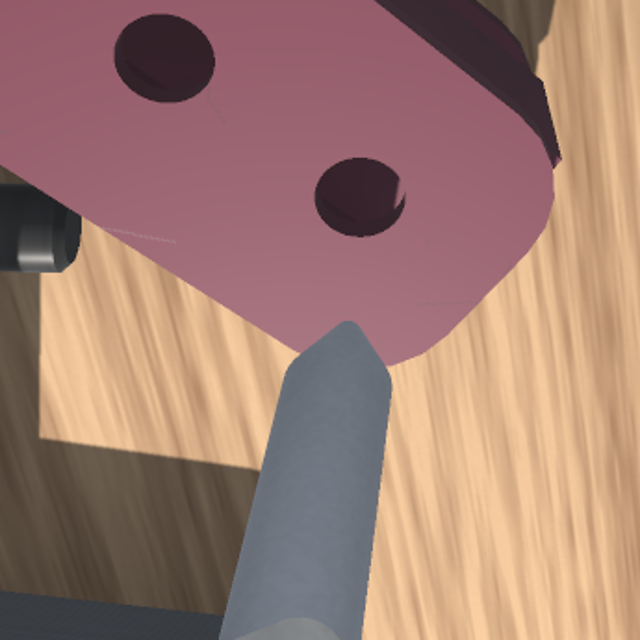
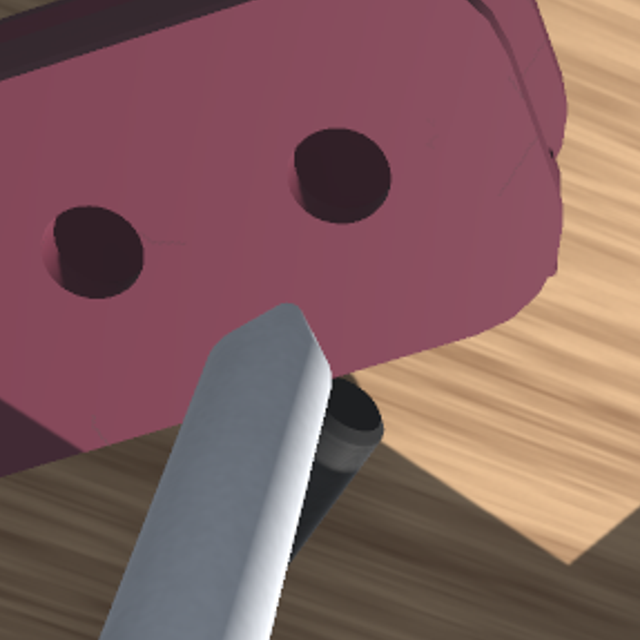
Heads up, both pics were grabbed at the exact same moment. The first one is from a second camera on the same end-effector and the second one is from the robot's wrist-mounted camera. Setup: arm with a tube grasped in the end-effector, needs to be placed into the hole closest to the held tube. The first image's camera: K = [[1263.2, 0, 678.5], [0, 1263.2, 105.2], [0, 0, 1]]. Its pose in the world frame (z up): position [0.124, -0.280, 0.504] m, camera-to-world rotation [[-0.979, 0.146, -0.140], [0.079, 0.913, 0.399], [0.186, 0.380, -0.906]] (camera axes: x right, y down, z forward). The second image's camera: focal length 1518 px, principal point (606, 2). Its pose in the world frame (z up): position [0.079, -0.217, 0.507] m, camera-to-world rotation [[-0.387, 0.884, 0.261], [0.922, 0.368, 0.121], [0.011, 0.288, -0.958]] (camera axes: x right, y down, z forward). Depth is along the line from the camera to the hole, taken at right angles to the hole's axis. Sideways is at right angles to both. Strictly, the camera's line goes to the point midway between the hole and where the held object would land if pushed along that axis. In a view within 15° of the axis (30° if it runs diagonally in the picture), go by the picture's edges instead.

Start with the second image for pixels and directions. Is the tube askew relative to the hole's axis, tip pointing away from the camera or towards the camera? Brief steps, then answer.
If it were straight, the tube would be seen about 30° from end-on
It's seen about 34° from end-on
Its back end leans 34 - 30 = 4° away from the camera, so its tip points towards the camera
Answer: towards

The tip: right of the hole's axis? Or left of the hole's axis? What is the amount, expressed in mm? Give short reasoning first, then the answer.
Tip at (287, 315), hole at (339, 176)
Gap along the axis ≈ 26.8 mm
Pushed straight in, it lands at (341, 177)
Its miss has a component of 2.9 px right
Scale that way ≈ 10.68 px/mm
Offset = 2.9 / 10.68 = 0.3 mm
Answer: 0.3 mm right
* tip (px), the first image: (348, 331)
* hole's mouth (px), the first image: (360, 197)
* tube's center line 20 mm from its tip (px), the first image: (320, 482)
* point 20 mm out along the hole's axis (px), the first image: (351, 290)
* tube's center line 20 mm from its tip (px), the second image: (234, 484)
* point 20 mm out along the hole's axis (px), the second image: (300, 273)
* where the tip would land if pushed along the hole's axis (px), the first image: (360, 200)

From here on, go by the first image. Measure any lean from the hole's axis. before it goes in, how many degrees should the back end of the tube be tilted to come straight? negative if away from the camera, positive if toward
+3°

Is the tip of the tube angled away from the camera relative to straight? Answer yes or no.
no
